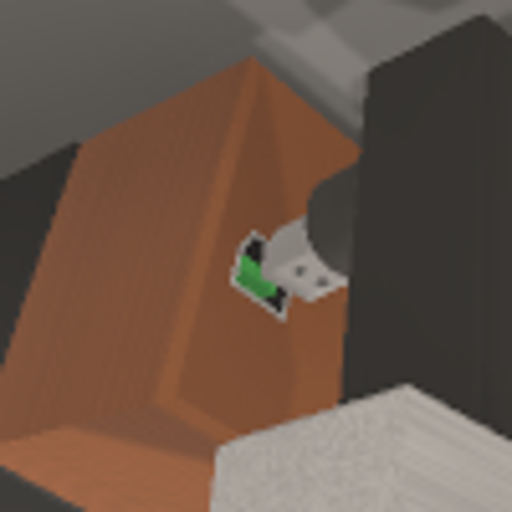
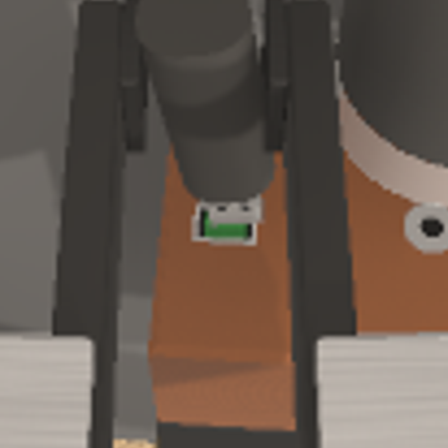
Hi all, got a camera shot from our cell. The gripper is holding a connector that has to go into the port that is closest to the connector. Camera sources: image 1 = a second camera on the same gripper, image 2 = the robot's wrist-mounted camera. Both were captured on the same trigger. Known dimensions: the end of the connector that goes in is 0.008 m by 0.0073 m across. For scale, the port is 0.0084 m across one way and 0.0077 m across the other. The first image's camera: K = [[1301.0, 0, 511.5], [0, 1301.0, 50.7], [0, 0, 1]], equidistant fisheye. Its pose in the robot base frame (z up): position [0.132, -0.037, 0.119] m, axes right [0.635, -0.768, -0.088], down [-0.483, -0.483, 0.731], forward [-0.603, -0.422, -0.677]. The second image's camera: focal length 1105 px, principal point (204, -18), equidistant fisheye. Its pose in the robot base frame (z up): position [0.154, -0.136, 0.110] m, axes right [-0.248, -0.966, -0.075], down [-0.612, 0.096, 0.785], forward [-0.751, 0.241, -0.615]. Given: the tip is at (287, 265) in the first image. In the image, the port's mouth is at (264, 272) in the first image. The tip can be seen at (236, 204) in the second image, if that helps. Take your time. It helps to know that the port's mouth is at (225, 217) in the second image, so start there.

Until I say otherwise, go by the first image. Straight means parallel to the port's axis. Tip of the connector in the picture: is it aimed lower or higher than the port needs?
lower
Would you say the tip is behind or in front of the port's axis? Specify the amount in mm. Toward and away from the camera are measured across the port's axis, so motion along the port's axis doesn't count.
2.2 mm behind
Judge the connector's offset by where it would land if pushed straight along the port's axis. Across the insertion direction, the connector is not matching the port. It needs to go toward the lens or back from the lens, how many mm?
Toward the lens, 2.2 mm.
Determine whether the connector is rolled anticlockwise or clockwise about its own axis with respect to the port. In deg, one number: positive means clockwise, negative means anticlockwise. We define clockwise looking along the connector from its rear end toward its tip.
-4
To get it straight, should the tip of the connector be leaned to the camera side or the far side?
Lean it 5° to the camera side.
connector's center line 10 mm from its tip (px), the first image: (337, 239)
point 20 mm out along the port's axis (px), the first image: (382, 230)
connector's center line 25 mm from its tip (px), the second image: (218, 122)
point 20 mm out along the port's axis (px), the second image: (227, 157)
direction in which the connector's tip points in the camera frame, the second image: [0.13, 0.62, 0.77]
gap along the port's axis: 2.1 mm
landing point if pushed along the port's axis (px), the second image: (236, 209)
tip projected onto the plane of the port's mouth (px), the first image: (275, 269)
